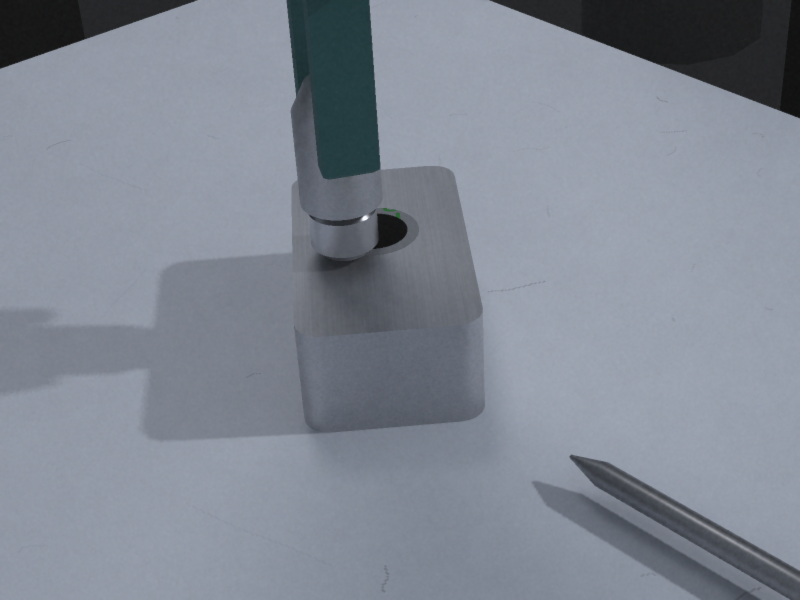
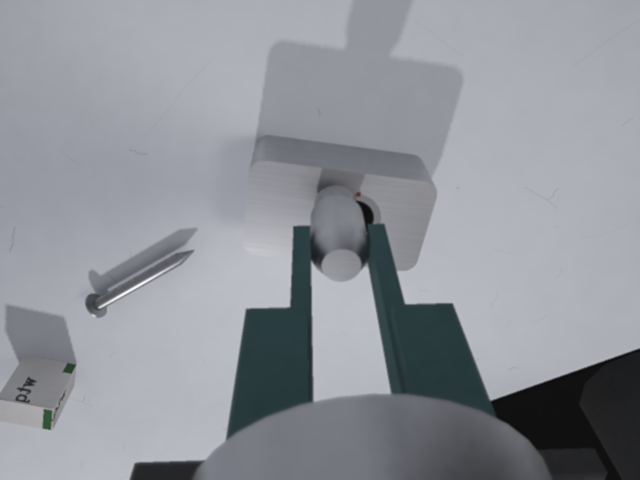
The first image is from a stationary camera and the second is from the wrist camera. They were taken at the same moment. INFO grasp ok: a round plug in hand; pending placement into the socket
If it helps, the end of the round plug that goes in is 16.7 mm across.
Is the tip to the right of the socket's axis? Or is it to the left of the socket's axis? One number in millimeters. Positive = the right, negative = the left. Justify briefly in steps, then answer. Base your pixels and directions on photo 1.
Tip at (345, 248), socket at (373, 231)
Gap along the axis ≈ 1.1 mm
Pushed straight in, it lands at (345, 252)
Its miss has a component of 29.3 px to the left
Scale that way ≈ 4.01 px/mm
Offset = 29.3 / 4.01 = 7.3 mm
Answer: -7.3
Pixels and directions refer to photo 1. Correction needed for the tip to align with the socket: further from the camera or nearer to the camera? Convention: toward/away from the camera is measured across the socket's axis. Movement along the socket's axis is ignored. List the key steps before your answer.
Photo 1: tip at (345, 248), socket at (373, 231)
Photo 2: tip at (334, 201), socket at (353, 218)
Let g be the gap along the axis, d the offset away from photo 1's camera, and s the offset to the right in photo 1
s ≈ -7.3 mm
In photo 1 it looks -3.8 mm out along the axis: 0.86 g + 0.52 d + 0.01 s = -3.8
In photo 2 it looks -6.2 mm across the axis (right is positive): 0.95 d - 0.32 s = -6.2
Solving: g = 1.1 mm, d = -9.0 mm
Answer: Further
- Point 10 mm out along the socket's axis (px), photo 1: (371, 196)
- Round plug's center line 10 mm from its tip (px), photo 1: (342, 213)
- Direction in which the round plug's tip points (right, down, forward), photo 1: [0.05, 0.83, 0.56]
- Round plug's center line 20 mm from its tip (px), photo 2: (337, 226)
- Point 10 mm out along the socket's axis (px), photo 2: (355, 231)
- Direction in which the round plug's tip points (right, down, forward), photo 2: [-0.02, -0.53, 0.85]
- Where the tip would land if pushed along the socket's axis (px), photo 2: (334, 200)
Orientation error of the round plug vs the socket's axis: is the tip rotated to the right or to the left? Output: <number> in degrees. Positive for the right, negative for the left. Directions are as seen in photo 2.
0
